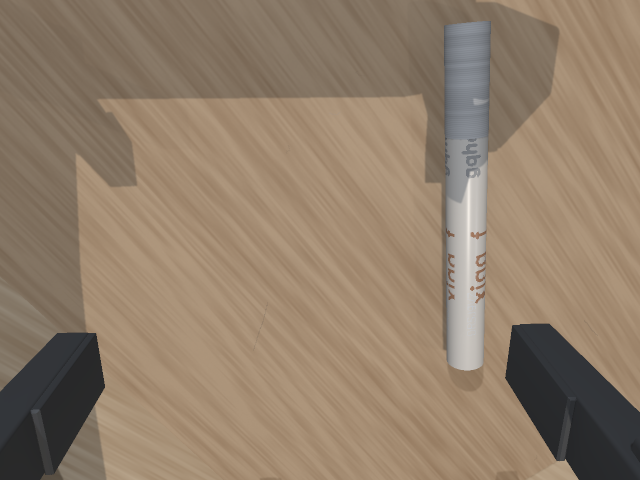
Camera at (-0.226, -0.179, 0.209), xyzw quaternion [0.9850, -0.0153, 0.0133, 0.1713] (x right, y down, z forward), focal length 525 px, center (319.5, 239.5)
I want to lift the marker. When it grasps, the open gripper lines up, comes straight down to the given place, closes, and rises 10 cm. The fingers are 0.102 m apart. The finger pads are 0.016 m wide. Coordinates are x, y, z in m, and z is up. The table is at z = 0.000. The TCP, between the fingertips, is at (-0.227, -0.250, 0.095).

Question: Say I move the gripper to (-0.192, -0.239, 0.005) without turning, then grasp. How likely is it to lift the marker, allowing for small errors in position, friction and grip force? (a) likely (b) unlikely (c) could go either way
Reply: a
